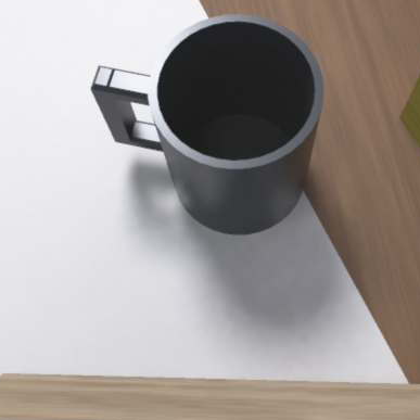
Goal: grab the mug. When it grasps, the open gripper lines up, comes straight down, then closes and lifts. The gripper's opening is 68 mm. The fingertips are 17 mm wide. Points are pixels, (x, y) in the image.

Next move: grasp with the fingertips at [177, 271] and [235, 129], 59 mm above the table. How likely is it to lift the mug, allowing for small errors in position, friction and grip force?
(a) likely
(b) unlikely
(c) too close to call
a
